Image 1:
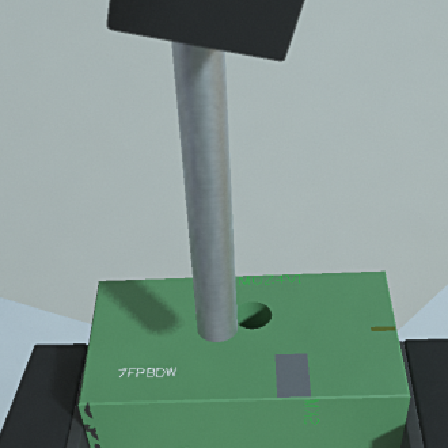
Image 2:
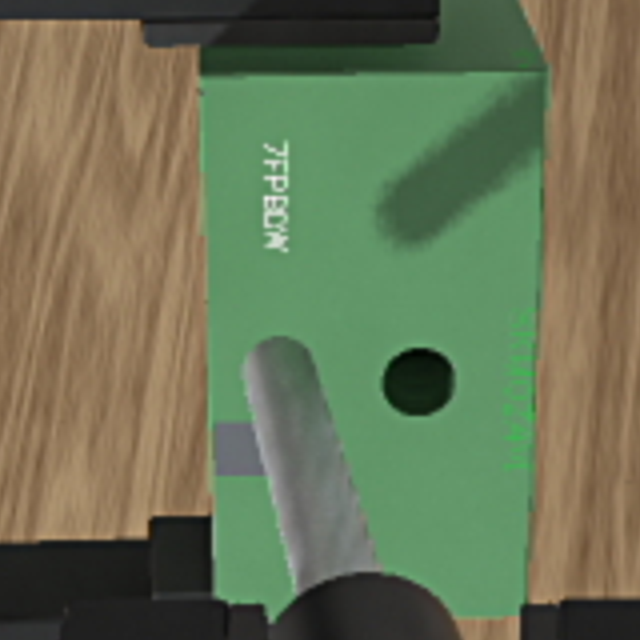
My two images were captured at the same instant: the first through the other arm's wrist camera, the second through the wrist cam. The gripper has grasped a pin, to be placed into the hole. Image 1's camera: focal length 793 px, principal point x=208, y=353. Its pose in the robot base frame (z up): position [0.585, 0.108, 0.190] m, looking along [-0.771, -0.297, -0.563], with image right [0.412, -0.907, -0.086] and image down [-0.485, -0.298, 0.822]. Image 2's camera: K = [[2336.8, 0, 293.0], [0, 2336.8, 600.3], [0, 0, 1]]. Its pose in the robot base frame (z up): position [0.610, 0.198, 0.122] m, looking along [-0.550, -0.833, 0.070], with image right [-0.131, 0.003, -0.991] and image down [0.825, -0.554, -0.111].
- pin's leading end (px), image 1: x=217, y=328
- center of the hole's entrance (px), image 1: x=252, y=315
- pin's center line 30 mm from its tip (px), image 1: x=200, y=83
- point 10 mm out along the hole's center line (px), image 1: x=250, y=257
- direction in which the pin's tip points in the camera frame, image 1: [0.06, 0.74, 0.67]
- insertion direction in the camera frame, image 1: [0.06, 0.68, 0.73]
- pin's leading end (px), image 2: x=278, y=370
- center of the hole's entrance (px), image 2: x=419, y=382
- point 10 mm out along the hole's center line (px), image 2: x=430, y=441
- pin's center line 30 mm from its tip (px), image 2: x=338, y=581
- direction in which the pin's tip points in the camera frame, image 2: [-0.11, -0.47, 0.88]
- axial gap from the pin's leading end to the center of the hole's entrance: 7.6 mm
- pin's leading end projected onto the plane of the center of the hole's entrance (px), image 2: x=276, y=328
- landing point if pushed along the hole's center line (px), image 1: x=220, y=370
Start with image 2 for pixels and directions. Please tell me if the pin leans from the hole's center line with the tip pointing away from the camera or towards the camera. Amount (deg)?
towards, 1 degree
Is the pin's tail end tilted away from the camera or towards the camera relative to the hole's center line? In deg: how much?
away, 1 degree
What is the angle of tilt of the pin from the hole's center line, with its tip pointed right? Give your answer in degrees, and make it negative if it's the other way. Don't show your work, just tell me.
-5
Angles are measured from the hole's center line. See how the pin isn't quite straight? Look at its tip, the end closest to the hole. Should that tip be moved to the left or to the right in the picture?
Right
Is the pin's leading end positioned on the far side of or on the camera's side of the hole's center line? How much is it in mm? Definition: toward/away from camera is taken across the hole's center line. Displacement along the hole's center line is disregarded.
camera's side, 5.3 mm
